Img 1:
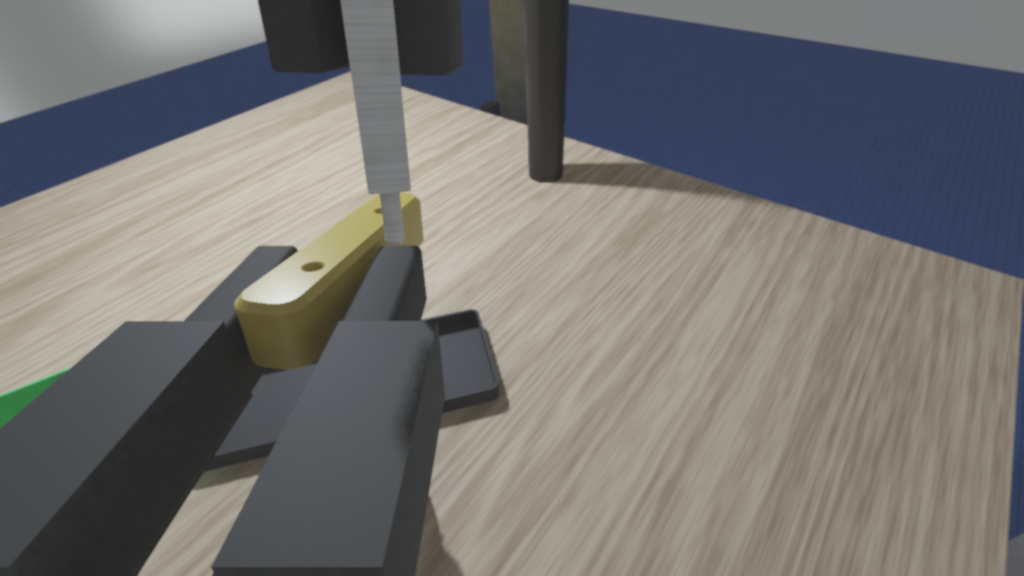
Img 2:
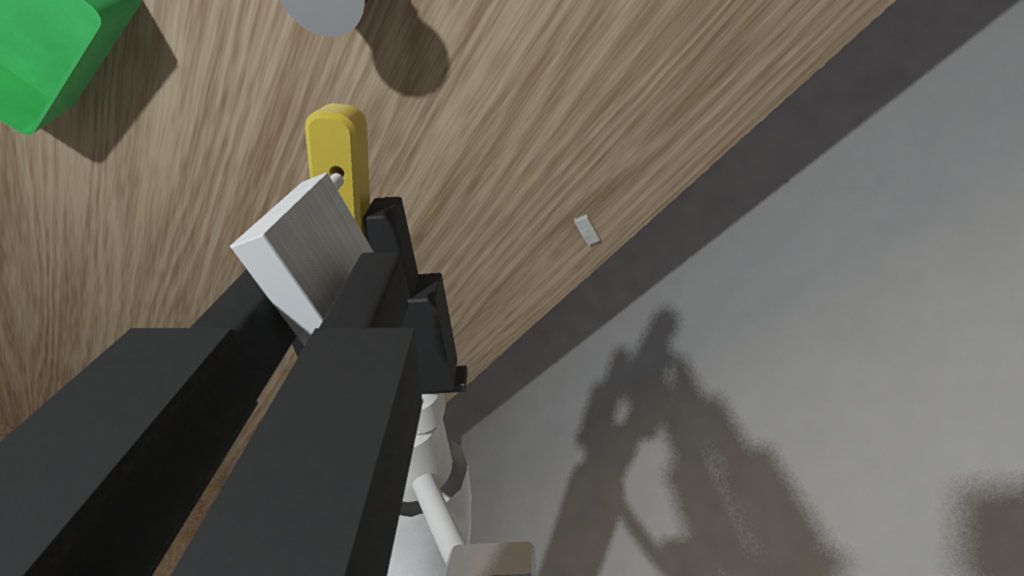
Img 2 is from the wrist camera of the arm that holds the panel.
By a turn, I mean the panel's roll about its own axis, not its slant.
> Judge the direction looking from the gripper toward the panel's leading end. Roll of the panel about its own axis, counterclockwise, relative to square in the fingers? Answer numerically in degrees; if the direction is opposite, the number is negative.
20.7

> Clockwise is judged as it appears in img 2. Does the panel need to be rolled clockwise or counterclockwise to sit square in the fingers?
Clockwise

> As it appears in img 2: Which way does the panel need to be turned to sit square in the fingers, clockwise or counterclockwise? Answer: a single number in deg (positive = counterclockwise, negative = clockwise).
-20.7
